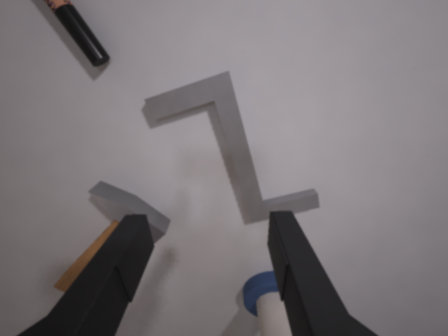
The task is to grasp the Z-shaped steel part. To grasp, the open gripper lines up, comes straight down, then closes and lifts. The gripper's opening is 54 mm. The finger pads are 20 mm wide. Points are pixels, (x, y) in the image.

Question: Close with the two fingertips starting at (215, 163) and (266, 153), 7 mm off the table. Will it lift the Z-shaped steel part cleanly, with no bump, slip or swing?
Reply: Yes.
